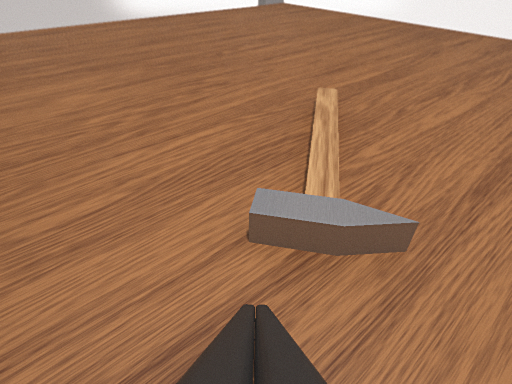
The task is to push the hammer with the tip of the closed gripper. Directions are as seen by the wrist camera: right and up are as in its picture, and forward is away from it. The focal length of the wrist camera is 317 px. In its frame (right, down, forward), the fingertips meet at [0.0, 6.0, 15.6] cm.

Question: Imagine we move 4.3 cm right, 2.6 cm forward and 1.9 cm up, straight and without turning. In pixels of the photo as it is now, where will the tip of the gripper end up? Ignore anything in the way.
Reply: [330, 263]

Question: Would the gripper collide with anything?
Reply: No.

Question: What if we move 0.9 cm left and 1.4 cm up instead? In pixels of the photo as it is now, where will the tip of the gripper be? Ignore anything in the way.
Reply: [237, 285]
